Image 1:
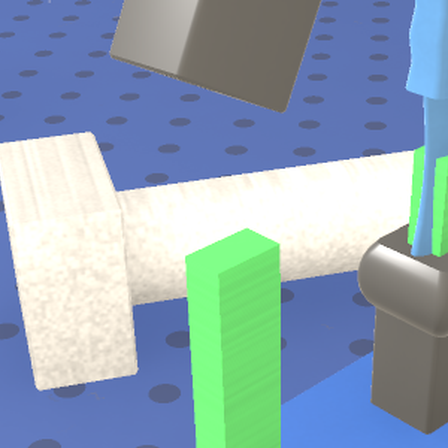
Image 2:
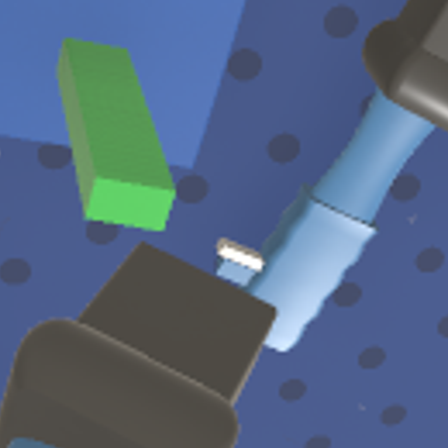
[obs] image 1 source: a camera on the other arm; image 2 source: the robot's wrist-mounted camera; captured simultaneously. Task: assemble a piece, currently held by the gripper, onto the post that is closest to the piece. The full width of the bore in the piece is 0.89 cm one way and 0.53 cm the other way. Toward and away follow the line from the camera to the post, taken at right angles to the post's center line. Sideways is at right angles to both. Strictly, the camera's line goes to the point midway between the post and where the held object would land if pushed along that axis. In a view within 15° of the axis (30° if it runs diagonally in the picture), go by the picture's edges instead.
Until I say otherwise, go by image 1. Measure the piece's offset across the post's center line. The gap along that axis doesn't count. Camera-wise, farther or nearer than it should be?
Nearer
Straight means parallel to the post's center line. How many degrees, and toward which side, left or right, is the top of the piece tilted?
20 degrees, right
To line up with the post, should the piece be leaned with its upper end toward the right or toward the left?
Its upper end should be leaned toward the left.
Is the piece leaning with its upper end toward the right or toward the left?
Its upper end is leaning toward the right.
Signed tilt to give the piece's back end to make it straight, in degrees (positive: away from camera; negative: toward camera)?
-21°
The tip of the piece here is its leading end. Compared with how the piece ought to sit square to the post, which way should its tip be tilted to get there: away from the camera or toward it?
Away from the camera
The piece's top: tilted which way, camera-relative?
Away from the camera.
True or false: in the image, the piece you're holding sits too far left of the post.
True
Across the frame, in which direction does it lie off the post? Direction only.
left
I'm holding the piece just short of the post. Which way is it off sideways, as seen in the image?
Left.
